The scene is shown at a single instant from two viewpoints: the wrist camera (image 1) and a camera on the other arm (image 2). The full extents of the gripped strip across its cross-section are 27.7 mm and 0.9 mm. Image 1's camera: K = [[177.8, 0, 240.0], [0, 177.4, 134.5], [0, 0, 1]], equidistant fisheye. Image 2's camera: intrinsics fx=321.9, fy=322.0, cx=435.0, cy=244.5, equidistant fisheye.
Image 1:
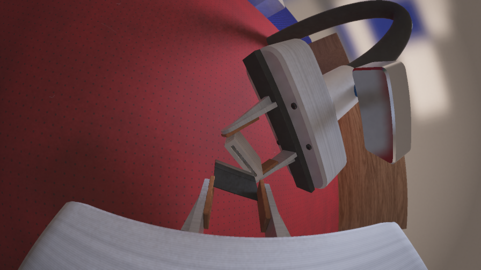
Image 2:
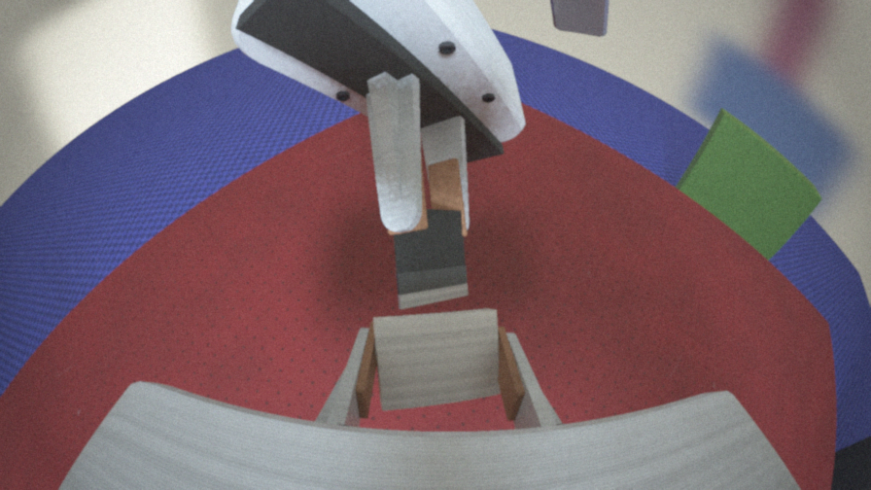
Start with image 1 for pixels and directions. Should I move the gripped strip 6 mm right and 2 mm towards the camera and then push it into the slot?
No. Tilt the gripped strip's rear end 5.7 deg left, pivoting on its leading end. Roll it 28.5 deg clockwise, as seen from its rear end. Then make that move, and slide it straight in.
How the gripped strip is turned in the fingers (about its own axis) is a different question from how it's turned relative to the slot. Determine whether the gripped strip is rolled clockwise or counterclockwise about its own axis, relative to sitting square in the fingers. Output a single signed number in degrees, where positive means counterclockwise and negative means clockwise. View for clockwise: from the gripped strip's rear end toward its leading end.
-19.5
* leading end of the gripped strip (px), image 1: (234, 167)
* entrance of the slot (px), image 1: (244, 162)
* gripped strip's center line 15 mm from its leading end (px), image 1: (236, 180)
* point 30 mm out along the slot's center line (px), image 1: (244, 190)
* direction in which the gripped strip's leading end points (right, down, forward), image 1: [-0.08, -0.35, 0.93]
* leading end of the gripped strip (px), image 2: (436, 301)
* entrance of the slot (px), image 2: (435, 314)
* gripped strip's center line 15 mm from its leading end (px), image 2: (432, 252)
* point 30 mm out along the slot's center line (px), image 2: (428, 211)
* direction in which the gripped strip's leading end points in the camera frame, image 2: [0.08, 1.00, -0.02]
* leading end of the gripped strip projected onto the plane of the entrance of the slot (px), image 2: (437, 312)
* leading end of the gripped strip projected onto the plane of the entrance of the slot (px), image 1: (235, 164)
